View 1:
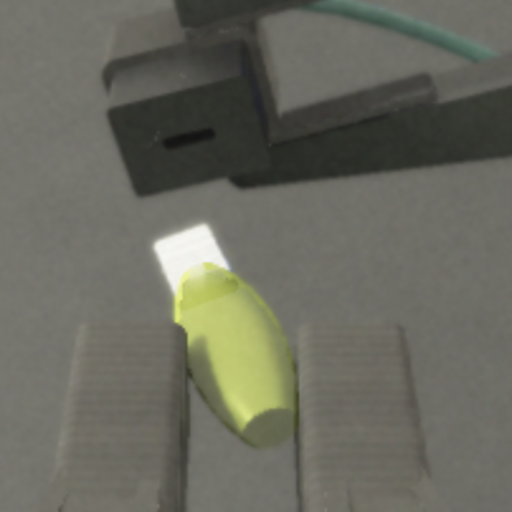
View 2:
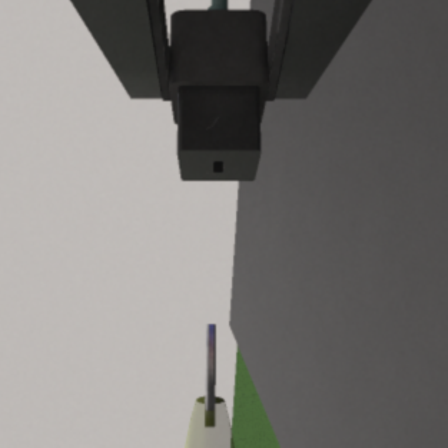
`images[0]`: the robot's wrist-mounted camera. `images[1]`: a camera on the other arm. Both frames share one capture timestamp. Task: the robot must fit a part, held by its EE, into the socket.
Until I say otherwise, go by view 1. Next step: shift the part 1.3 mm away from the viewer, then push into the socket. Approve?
Not yet. Tilt the part's rear end 14 degrees to the left and 6 degrees away from the viewer, pivoting on its leading end. Then make that move, and guide it straight in.

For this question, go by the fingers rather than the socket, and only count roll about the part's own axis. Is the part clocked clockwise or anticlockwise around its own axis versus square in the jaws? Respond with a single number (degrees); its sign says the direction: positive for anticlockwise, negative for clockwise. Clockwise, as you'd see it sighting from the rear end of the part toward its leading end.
16
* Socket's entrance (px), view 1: (189, 138)
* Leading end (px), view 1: (182, 238)
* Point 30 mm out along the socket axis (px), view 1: (179, 268)
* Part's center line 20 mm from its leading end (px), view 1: (224, 329)
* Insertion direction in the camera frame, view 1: [0.00, -0.63, 0.78]
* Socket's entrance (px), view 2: (218, 167)
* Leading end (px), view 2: (211, 330)
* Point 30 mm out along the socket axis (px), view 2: (219, 358)
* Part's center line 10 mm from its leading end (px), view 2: (210, 400)
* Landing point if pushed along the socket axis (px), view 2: (211, 166)
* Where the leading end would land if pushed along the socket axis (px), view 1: (190, 129)
